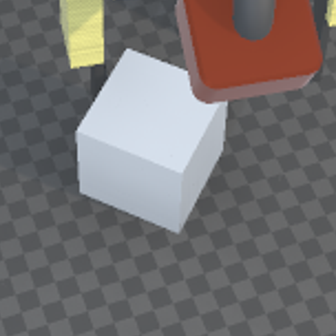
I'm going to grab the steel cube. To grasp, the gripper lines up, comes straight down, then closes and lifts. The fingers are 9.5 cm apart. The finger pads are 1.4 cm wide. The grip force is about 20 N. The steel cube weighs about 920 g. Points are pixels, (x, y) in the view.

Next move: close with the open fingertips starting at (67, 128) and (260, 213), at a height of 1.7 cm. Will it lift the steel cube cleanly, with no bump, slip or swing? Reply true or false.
true
